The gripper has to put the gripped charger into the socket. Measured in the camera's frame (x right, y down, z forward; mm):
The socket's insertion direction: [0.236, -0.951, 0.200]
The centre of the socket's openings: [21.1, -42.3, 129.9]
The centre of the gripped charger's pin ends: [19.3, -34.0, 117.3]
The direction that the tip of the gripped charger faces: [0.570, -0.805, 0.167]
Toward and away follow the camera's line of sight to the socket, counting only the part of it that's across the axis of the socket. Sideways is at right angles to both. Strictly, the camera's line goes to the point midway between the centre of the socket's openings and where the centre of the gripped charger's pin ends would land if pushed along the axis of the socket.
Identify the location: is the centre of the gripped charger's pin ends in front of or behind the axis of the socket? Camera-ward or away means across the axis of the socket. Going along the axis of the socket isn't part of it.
in front
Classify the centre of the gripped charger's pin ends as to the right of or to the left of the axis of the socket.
right
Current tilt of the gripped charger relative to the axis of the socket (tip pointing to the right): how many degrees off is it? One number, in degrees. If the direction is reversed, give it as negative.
21.1
